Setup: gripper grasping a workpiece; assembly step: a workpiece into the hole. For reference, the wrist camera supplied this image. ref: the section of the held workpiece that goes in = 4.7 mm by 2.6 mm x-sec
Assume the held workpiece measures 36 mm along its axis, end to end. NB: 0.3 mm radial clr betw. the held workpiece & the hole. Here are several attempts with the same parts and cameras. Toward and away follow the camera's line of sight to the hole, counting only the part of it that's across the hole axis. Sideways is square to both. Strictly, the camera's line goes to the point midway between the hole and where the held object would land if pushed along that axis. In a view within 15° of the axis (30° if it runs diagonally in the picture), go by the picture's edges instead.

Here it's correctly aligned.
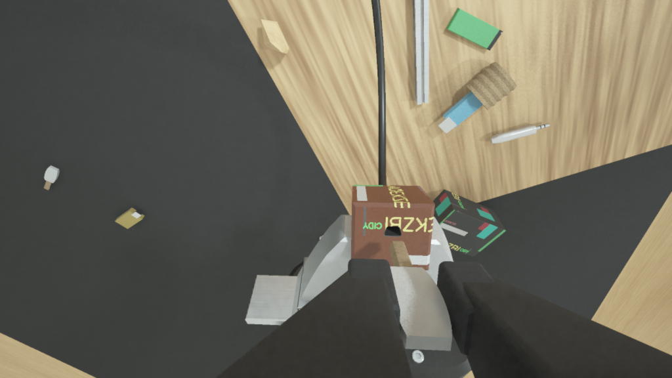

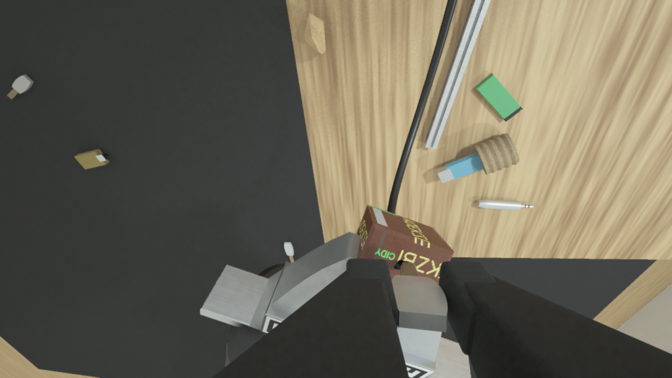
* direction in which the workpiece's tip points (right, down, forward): [0.18, 0.02, 0.98]
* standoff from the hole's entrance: 3.4 mm

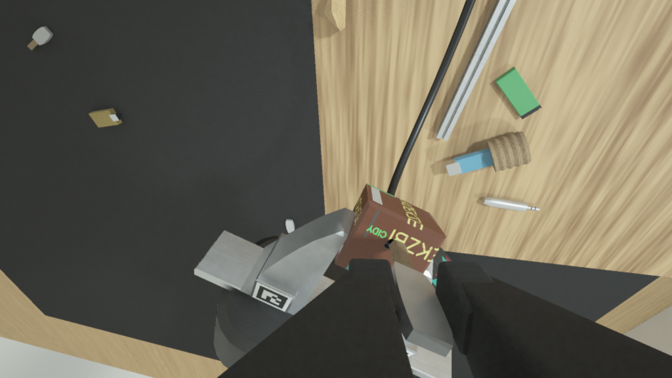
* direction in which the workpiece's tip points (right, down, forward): [0.06, -0.26, 0.96]
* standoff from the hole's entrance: 3.2 mm

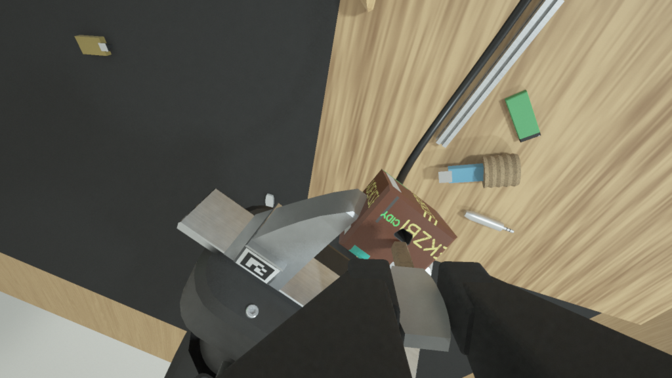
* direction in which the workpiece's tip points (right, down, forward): [0.08, -0.26, 0.96]
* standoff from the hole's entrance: 1.8 mm

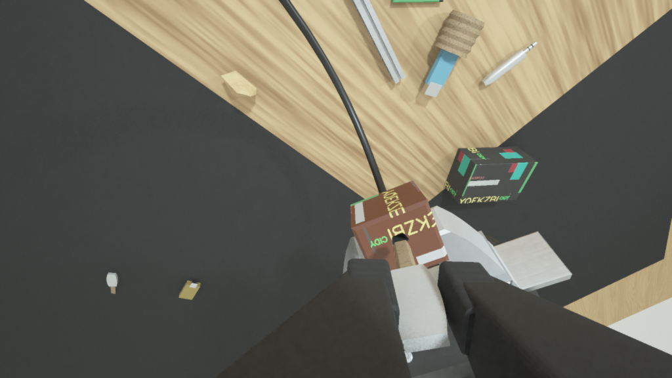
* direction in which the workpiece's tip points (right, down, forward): [0.10, -0.26, 0.96]
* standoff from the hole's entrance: 10.6 mm

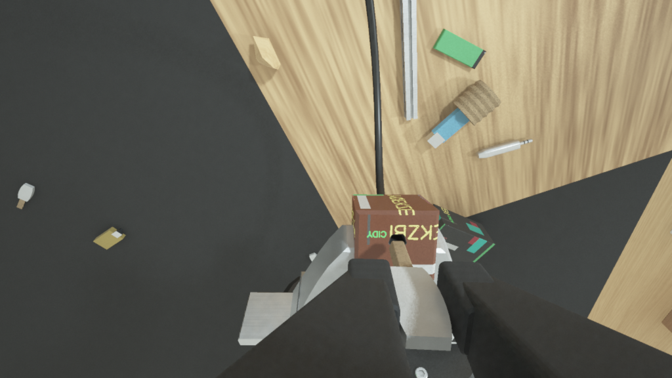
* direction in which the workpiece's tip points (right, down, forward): [0.06, -0.26, 0.96]
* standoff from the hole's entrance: 6.8 mm

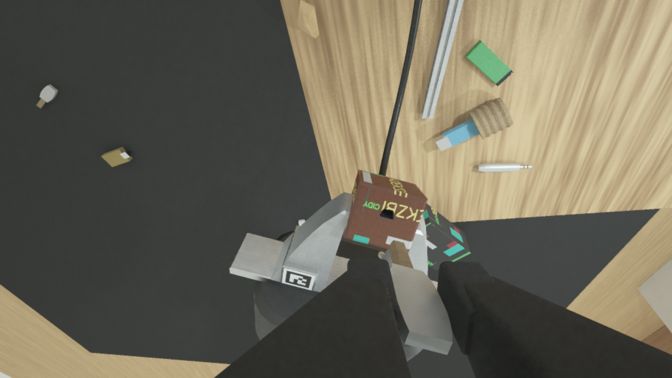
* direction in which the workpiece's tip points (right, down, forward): [0.06, -0.26, 0.96]
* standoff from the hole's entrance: 25.3 mm

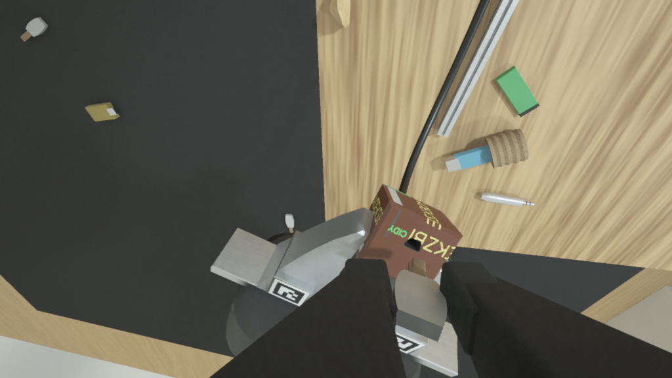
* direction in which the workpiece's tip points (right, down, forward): [0.27, -0.04, 0.96]
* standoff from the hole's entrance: 9.5 mm
